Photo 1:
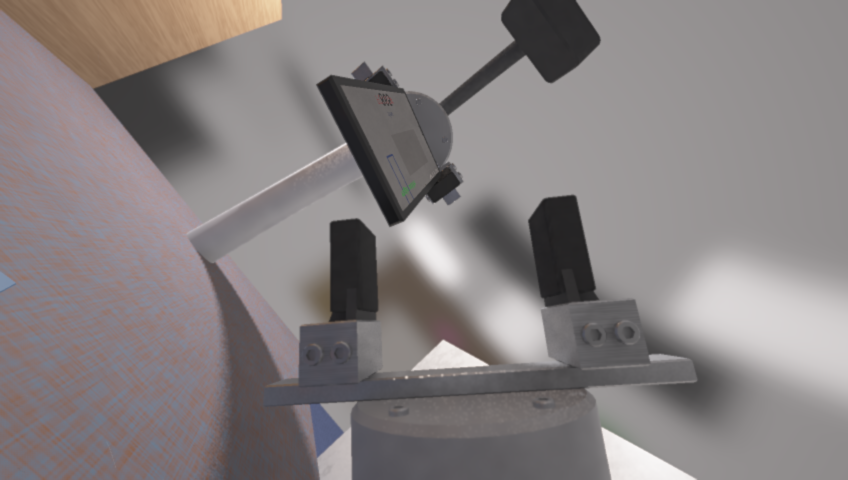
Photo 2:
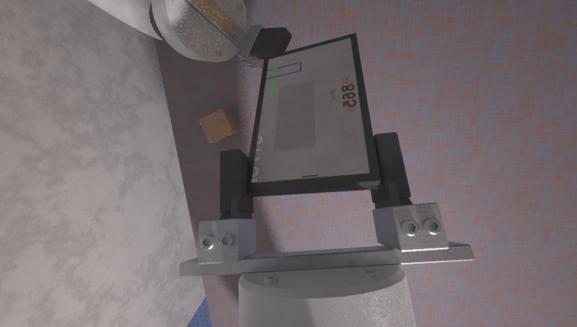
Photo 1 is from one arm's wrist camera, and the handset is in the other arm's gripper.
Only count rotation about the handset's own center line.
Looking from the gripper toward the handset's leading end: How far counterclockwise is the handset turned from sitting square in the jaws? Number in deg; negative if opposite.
11
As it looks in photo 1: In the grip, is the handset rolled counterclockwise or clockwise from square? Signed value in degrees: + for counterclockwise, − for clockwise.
-11
